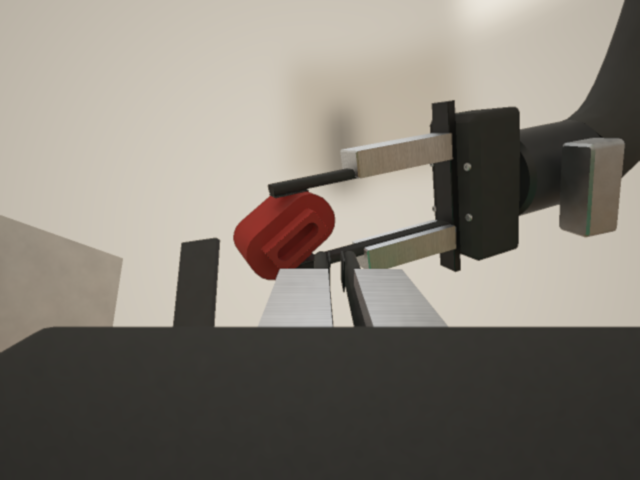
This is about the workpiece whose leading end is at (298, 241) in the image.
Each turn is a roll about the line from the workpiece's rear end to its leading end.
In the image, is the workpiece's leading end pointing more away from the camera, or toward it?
toward
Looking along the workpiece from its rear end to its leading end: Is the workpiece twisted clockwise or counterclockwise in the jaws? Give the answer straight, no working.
clockwise
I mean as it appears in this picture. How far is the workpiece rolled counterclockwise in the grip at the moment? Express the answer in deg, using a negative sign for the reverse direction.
29
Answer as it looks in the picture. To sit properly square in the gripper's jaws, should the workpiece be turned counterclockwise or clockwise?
clockwise
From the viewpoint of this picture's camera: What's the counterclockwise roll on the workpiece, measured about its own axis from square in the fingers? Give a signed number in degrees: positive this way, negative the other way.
29
